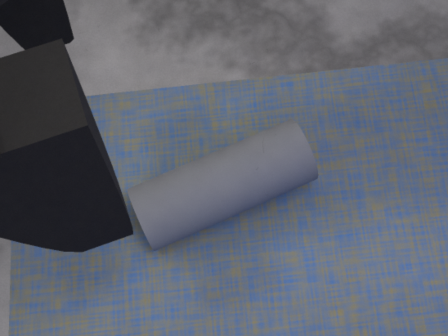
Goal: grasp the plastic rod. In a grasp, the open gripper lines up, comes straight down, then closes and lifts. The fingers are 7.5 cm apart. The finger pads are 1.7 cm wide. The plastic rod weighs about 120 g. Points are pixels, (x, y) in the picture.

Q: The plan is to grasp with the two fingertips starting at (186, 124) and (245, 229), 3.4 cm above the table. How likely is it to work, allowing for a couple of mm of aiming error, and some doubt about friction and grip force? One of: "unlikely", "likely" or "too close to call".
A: unlikely
